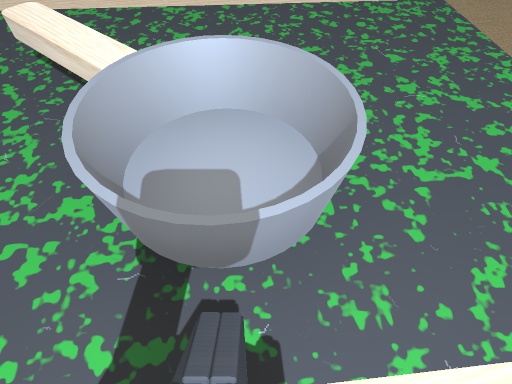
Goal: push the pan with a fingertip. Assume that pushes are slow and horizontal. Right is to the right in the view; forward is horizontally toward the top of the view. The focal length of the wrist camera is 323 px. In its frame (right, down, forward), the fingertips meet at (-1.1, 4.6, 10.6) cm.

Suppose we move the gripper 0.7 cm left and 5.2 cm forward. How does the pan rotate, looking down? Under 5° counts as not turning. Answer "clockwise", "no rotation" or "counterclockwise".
no rotation

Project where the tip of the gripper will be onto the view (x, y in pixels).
(212, 204)

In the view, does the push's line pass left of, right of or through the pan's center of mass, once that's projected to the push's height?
Through it

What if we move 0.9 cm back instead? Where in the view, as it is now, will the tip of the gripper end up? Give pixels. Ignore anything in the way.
(219, 363)

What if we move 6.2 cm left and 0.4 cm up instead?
(23, 327)

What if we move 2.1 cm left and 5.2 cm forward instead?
(181, 204)
